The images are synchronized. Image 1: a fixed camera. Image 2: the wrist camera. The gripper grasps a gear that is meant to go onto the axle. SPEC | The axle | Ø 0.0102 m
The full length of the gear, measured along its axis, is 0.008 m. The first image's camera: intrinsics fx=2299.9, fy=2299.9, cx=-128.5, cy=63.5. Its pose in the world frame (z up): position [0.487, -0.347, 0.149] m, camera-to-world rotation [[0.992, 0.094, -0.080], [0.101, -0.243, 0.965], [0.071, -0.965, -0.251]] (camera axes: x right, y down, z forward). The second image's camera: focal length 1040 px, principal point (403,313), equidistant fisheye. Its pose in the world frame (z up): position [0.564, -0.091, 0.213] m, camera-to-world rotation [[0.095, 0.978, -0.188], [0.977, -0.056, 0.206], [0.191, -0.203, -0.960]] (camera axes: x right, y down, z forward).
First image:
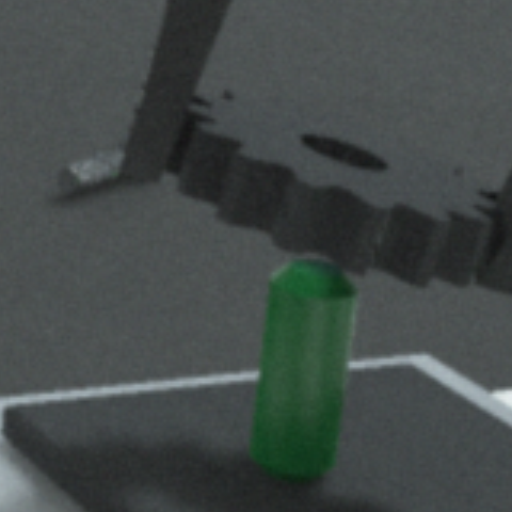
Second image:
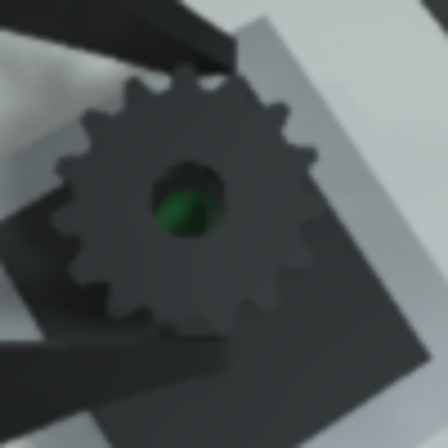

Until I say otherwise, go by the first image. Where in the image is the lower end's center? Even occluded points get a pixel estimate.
(321,215)

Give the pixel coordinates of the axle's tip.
(316,267)

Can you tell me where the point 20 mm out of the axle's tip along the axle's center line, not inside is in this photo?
(337,101)

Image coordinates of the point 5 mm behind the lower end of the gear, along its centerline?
(335,176)

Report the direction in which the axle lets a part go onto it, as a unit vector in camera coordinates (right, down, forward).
[-0.07, 0.97, 0.25]

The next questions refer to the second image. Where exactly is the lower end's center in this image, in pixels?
(188,205)

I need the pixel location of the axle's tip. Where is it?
(188,219)

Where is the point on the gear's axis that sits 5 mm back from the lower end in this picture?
(188,202)

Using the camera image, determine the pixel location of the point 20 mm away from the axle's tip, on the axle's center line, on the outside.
(187,174)

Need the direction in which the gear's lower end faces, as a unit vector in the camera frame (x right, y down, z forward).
[-0.21, 0.00, 0.98]

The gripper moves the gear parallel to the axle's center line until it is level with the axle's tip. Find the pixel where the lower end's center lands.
(188,218)

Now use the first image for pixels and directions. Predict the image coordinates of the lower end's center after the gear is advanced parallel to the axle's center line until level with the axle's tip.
(315,267)

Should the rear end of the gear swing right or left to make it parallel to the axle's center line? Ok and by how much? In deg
Left, 12°

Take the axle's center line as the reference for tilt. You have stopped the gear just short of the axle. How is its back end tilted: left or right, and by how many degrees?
Right, 12°

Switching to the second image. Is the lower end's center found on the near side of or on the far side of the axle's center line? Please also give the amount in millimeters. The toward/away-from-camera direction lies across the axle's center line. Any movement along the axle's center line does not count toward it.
Far side, 0.1 mm
